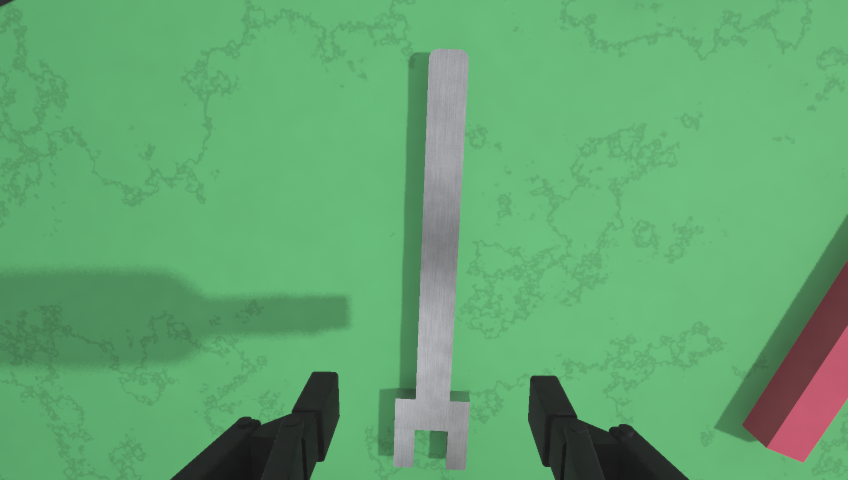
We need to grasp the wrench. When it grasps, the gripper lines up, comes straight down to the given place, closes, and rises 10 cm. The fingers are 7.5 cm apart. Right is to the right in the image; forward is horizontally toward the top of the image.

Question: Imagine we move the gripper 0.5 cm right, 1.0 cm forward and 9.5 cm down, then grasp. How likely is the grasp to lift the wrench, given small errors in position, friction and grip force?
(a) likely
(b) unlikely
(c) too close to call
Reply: c
